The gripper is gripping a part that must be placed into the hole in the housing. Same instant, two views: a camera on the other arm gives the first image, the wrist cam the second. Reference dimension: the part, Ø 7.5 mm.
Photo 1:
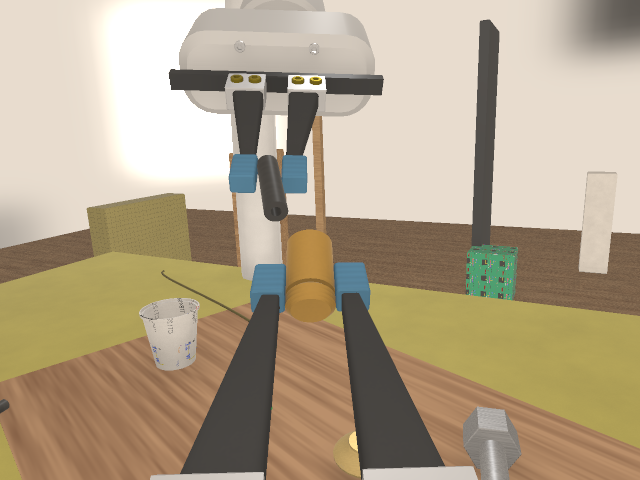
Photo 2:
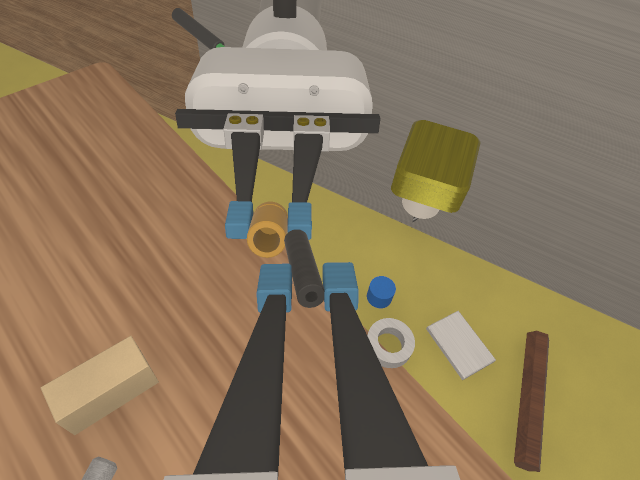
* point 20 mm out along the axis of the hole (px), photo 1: (308, 200)
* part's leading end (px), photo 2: (296, 239)
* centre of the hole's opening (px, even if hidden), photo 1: (309, 244)
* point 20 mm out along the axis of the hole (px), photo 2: (261, 264)
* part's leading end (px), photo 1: (276, 211)
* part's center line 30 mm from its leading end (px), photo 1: (267, 164)
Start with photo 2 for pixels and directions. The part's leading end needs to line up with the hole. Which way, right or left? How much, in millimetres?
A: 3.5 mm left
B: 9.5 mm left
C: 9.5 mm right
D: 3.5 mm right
B
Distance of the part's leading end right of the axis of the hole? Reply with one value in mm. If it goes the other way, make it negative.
9.5
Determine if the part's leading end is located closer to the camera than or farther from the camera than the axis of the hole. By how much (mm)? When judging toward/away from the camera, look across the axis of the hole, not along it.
closer, 5.3 mm
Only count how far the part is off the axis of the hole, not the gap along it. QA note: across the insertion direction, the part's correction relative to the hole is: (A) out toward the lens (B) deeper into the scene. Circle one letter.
B
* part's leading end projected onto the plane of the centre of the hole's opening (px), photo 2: (296, 228)
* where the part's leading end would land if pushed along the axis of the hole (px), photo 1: (274, 235)
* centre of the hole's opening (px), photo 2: (266, 240)
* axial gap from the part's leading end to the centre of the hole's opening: 10.0 mm
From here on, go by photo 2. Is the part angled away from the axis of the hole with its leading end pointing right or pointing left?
left
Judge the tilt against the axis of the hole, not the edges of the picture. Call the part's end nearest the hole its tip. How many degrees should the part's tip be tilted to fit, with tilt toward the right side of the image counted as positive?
9°
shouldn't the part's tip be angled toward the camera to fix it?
no
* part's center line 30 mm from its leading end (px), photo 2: (311, 296)
